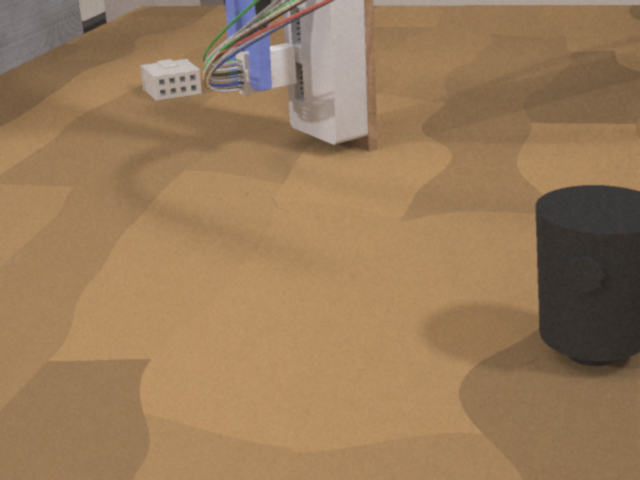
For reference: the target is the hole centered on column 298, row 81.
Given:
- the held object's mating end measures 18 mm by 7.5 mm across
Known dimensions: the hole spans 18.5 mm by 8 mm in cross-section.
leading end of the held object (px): (291, 63)
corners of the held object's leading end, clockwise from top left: (285, 42), (294, 45), (297, 83), (289, 80)
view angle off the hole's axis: 59°
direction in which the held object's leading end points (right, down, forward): [0.84, -0.27, 0.46]
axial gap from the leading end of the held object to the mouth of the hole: 3 mm
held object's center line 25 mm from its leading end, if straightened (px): (244, 72)
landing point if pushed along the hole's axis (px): (296, 62)
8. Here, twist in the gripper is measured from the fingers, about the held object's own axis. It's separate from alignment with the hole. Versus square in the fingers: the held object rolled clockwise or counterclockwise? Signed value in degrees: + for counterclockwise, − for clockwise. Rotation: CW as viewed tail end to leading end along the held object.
1
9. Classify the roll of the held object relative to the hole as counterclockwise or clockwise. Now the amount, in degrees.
0°
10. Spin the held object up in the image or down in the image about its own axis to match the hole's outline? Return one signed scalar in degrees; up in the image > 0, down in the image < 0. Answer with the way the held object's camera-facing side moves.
0
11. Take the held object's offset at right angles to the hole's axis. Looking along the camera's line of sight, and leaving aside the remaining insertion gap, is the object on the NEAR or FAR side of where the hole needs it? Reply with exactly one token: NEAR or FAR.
NEAR
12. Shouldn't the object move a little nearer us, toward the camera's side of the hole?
No
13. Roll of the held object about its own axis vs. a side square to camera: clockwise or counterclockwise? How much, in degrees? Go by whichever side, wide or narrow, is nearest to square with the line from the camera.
clockwise, 16°
